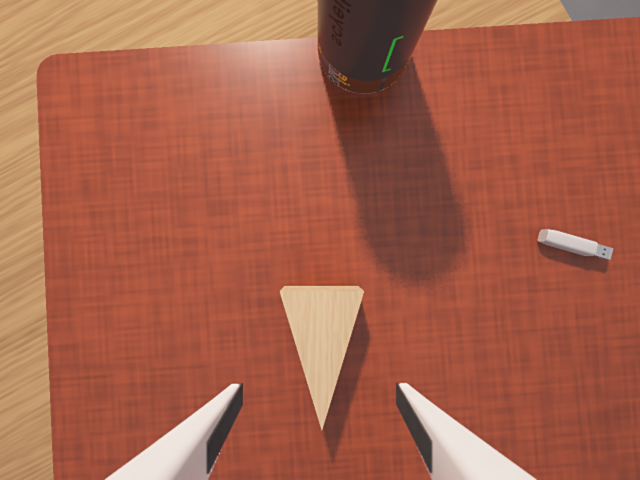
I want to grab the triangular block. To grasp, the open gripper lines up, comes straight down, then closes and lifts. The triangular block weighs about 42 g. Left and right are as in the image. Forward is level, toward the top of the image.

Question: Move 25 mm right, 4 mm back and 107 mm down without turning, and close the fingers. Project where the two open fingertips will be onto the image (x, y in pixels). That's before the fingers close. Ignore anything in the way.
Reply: (315, 333) and (397, 333)

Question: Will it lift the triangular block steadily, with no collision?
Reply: No

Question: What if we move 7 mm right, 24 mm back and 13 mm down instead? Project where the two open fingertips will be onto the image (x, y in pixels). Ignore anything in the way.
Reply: (268, 441) and (407, 440)

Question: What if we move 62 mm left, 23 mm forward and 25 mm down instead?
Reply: (114, 317) and (241, 317)

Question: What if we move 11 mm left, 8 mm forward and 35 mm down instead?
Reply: (236, 344) and (355, 344)

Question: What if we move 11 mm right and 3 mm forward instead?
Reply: (273, 386) and (426, 385)
